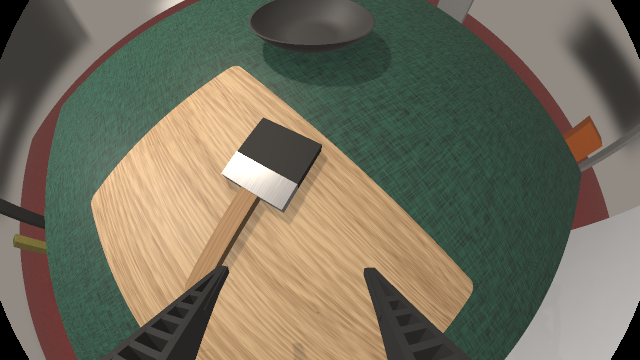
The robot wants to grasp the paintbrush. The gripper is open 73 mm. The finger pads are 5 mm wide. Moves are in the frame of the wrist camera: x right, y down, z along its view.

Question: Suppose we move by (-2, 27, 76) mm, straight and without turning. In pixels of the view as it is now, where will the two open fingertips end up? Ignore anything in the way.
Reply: (262, 264) and (343, 264)

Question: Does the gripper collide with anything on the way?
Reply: Yes

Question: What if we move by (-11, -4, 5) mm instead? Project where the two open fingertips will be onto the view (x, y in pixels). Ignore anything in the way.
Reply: (215, 256) and (342, 260)

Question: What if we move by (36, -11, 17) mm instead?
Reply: (296, 245) and (414, 240)
